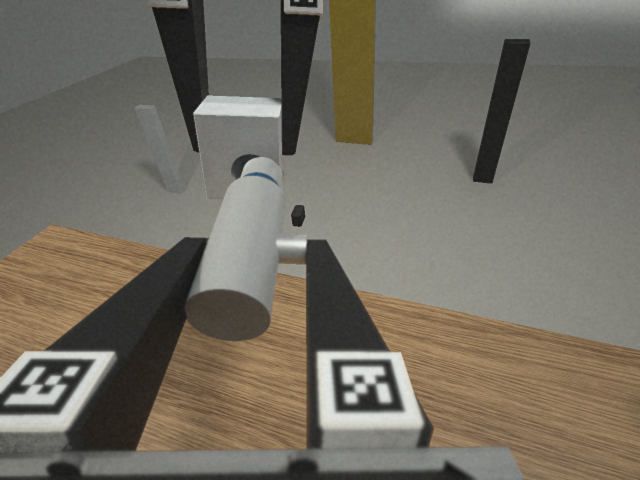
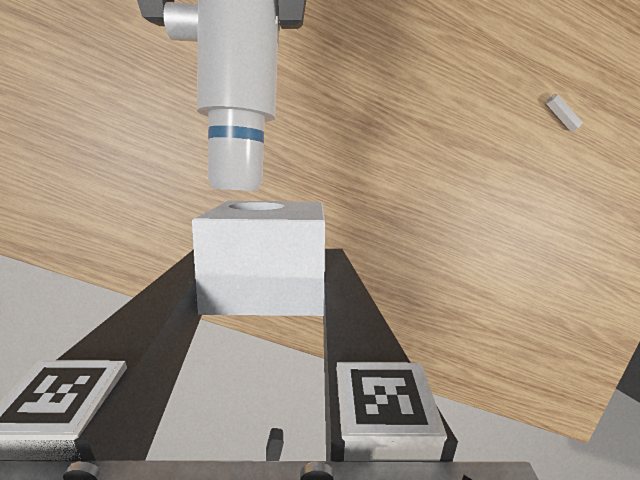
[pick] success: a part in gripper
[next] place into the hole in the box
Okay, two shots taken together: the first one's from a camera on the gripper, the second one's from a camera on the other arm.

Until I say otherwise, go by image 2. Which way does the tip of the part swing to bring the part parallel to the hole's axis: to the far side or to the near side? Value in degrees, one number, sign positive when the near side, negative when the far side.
-5.0

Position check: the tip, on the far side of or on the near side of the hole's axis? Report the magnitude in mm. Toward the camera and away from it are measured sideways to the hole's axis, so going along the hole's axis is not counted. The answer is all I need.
near side, 2.9 mm

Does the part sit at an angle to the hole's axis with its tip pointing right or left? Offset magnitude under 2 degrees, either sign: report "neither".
left

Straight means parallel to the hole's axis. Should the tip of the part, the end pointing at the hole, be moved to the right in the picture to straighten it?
Yes

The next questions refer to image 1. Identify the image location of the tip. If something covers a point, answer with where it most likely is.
(263, 171)

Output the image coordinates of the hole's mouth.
(251, 173)

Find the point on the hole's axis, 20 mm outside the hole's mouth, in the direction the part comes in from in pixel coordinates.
(246, 192)

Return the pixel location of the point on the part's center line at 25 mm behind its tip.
(256, 201)

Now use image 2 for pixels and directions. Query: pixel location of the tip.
(235, 189)

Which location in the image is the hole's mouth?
(257, 205)

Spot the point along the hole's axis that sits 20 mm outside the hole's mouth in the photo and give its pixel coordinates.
(255, 149)

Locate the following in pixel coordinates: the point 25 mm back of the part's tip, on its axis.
(237, 116)

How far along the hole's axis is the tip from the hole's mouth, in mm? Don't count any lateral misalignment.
6.2 mm

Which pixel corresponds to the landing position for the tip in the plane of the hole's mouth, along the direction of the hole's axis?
(236, 207)

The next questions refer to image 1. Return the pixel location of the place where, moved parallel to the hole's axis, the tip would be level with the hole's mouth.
(264, 165)

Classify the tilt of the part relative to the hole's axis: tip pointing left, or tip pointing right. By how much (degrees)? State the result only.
right, 0.7 degrees
